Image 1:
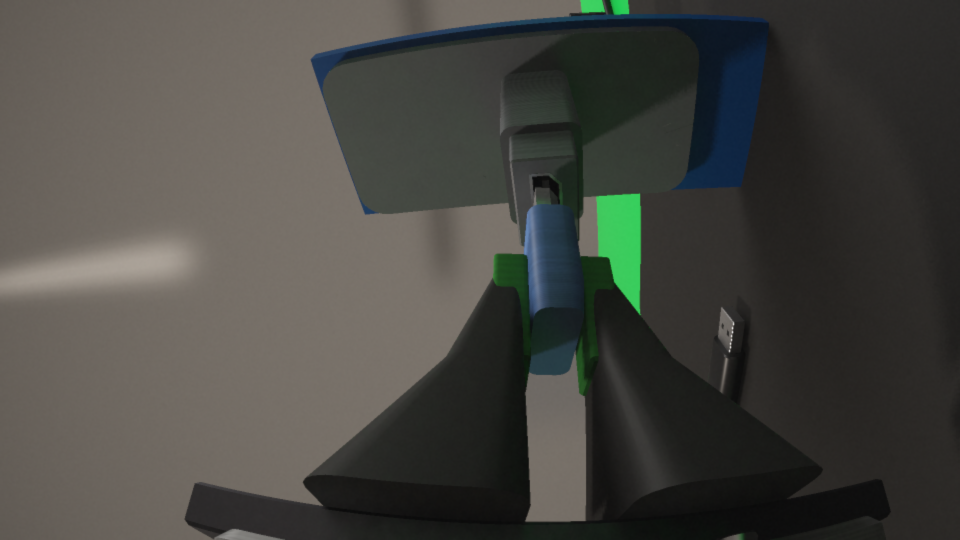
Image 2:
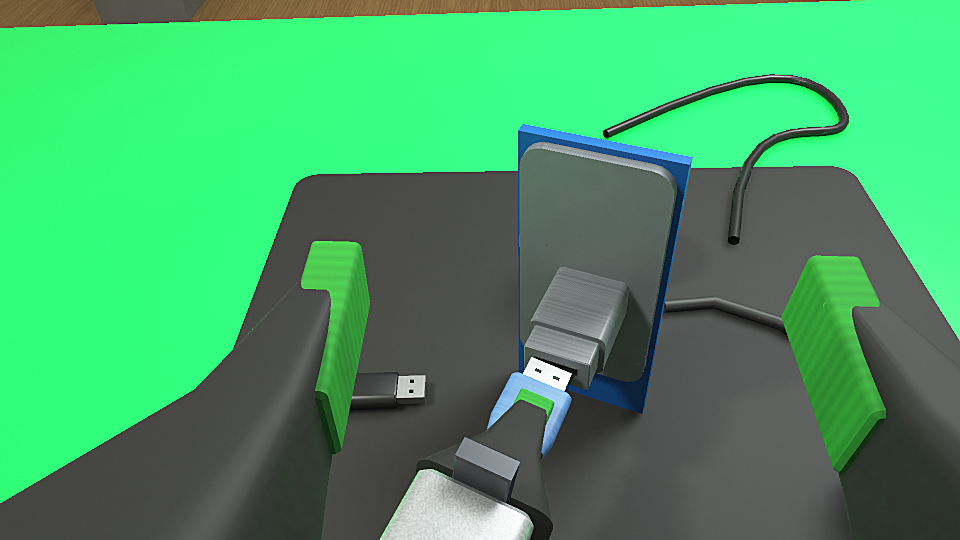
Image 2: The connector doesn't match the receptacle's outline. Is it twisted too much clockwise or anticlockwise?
clockwise

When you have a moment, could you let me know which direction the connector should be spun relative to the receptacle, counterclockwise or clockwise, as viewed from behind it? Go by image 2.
Counterclockwise

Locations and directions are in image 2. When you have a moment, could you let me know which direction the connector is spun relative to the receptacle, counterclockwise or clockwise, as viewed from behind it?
Clockwise

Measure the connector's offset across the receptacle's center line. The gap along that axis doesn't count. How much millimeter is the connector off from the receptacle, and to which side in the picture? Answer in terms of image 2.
1 mm to the left
